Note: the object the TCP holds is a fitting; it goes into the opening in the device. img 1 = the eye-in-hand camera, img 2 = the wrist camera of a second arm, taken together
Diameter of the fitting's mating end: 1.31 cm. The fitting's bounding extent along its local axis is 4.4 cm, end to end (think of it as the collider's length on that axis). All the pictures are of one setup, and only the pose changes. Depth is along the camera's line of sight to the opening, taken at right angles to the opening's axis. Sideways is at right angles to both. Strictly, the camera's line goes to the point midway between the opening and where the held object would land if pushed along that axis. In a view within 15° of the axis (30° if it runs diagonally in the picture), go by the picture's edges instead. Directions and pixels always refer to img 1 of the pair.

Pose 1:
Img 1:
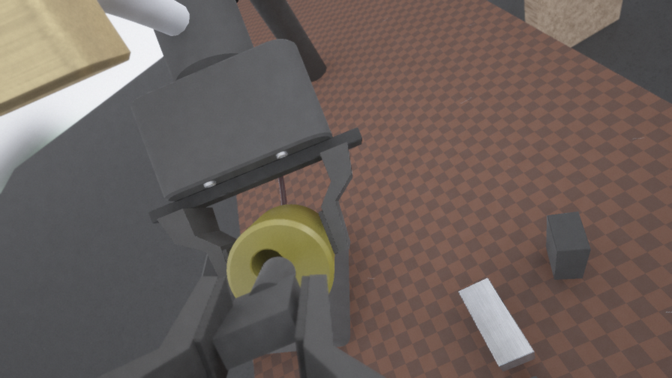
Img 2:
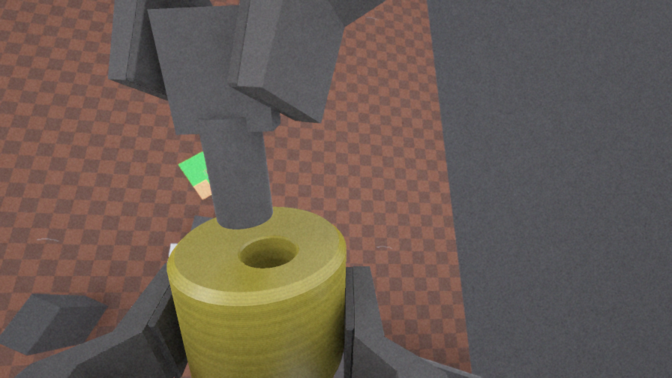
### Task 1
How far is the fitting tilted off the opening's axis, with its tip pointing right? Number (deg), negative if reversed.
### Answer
-2.5

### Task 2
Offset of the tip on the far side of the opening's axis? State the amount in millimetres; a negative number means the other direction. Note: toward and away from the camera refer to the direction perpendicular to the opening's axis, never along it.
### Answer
-2.8

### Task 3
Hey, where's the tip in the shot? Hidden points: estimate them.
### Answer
[278, 272]

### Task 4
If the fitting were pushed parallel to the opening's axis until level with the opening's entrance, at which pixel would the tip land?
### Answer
[282, 265]

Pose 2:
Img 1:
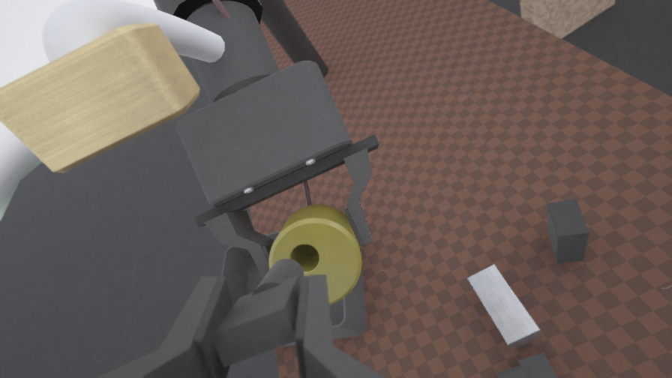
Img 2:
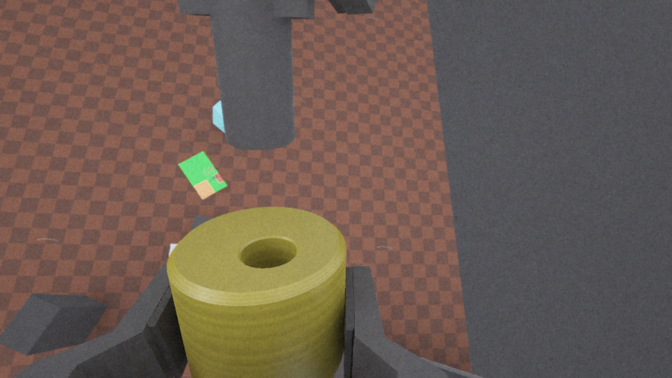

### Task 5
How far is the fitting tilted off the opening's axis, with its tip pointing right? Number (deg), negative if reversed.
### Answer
+3.0

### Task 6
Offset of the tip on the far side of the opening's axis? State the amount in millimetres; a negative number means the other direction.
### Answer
-2.8

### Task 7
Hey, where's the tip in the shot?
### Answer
[287, 274]

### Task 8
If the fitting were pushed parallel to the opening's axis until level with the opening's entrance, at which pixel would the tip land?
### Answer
[296, 249]

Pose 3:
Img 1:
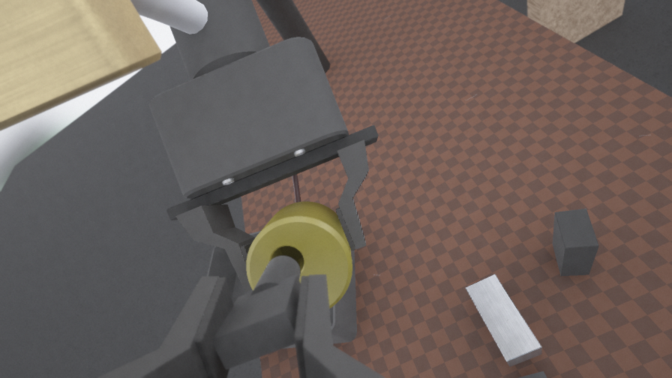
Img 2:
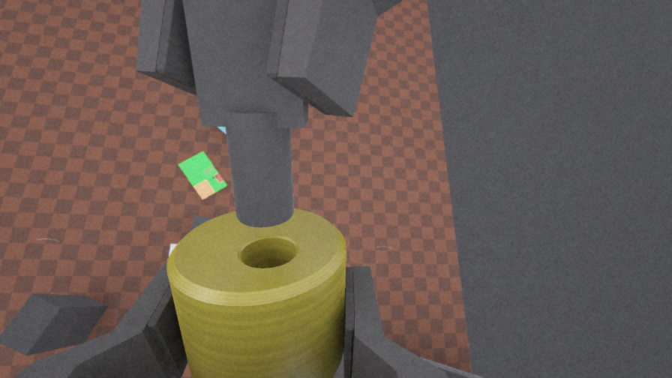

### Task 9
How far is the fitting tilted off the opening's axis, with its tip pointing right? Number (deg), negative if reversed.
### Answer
0.0

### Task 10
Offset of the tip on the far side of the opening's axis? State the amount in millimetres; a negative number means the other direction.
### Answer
0.0

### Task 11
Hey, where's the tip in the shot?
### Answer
[283, 271]

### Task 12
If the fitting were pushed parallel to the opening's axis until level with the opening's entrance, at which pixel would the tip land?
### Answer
[287, 262]

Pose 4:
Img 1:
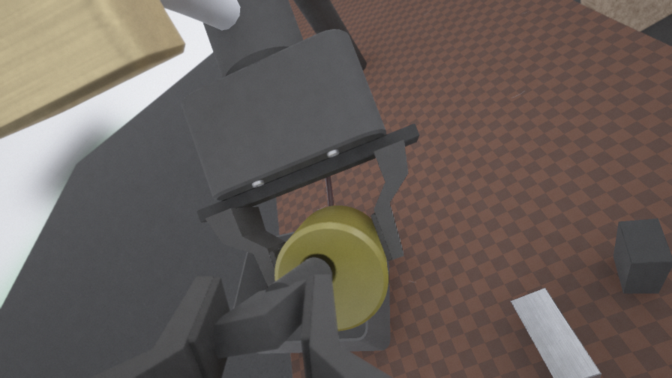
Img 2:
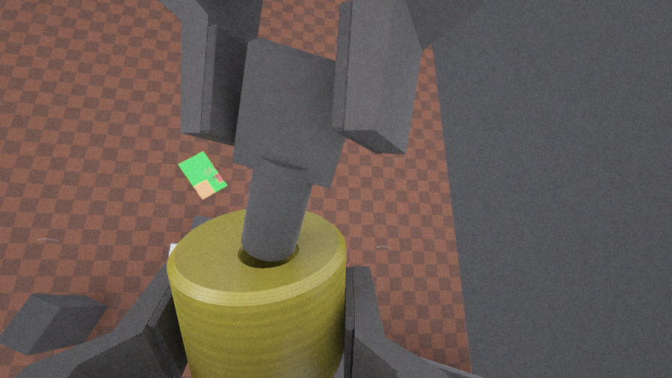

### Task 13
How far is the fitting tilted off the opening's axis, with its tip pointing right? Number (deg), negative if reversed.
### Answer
+15.4

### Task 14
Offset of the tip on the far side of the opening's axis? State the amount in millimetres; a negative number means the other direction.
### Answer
+0.1

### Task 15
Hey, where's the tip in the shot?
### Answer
[316, 274]

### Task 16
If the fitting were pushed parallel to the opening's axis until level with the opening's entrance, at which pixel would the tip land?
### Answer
[317, 272]

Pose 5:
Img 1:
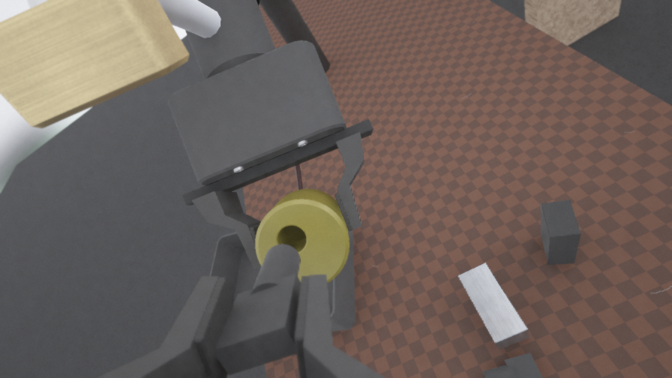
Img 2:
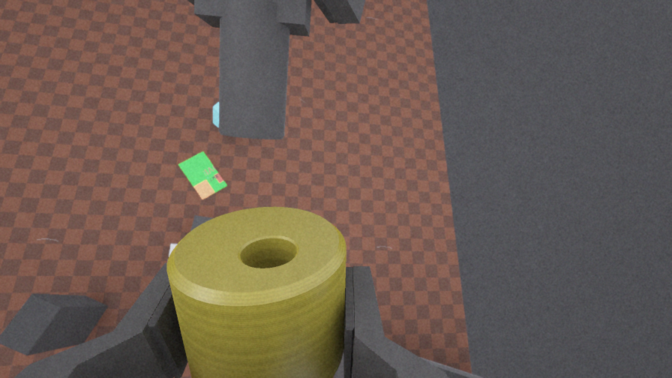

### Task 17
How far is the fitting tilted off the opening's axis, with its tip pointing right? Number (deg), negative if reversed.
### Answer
-4.5

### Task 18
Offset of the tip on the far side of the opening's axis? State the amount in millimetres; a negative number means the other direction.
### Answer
-1.6

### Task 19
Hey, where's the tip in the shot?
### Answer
[283, 258]

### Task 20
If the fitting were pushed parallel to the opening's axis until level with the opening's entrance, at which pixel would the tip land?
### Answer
[293, 237]
